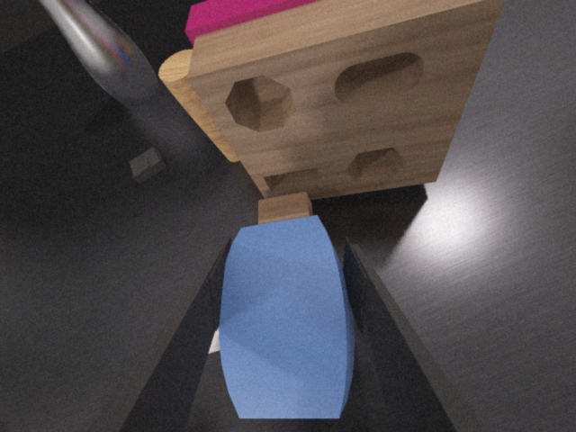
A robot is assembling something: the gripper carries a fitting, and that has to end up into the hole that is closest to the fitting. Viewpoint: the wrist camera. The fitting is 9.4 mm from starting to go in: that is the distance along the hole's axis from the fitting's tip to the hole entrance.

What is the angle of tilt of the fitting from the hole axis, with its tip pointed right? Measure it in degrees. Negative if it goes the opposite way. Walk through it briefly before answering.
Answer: Tip at [285, 200]
50 mm back along its center line: [291, 300]
If it were straight, that would be at [286, 299]
The difference has a component of 4.4 px right
At about 2.27 px/mm, that's 4.4 / 2.27 = 1.9 mm
Its rear end leans asin(1.9 / 50) = 2° that way, so its tip points left
Answer: -2
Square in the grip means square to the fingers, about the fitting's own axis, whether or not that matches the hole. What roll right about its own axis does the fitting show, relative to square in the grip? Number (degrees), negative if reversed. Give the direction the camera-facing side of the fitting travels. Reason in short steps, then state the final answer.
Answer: Across its tip, its midline runs from [263, 204] to [307, 196]
Square in the fingers, that would run from [261, 201] to [308, 199]
So it's rolled about 16° left
Answer: -16
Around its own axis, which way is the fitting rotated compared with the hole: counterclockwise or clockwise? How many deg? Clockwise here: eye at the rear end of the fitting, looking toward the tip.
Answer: counterclockwise, 2°
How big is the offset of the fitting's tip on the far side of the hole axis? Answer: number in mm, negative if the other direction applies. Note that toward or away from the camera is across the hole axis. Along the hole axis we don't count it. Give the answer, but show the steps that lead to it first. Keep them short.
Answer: Tip at [285, 200], hole at [292, 180]
Gap along the axis ≈ 9.4 mm
Pushed straight in, it lands at [284, 185]
Its miss has a component of 4.6 px away from the camera
Scale that way ≈ 1.06 px/mm
Offset = 4.6 / 1.06 = 4.3 mm
Answer: 4.3
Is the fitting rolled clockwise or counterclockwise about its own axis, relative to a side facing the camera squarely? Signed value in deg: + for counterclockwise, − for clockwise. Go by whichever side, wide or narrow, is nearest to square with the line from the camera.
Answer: 15
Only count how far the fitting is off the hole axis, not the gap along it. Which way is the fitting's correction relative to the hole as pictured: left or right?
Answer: Right
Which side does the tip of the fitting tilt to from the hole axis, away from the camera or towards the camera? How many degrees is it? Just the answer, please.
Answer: towards, 3°
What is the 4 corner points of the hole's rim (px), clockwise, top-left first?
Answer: [262, 177], [316, 167], [321, 183], [271, 191]
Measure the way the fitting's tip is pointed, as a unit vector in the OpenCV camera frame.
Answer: [-0.06, -0.91, 0.41]
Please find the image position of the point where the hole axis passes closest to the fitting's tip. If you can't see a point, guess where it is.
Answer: [293, 195]
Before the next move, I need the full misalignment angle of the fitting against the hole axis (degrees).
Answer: 4°
